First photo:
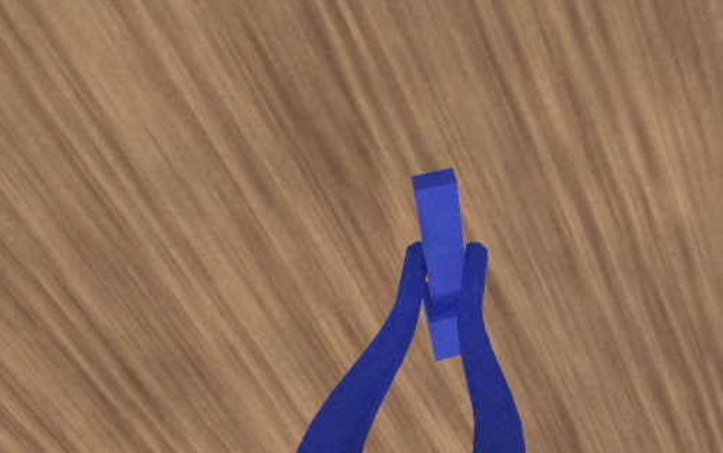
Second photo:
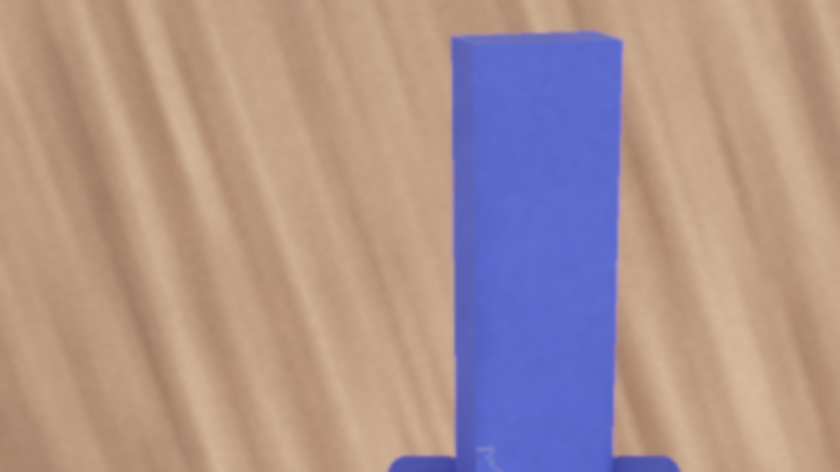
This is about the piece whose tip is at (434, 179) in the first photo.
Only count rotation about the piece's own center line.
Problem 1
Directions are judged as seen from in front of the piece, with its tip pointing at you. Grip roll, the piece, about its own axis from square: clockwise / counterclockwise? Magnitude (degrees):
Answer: 19° counterclockwise

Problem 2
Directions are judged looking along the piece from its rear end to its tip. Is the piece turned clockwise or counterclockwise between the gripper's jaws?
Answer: clockwise

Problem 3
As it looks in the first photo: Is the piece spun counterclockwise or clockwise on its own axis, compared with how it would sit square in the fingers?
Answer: counterclockwise

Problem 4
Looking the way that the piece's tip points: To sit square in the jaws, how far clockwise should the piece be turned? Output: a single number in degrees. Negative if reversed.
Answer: -19
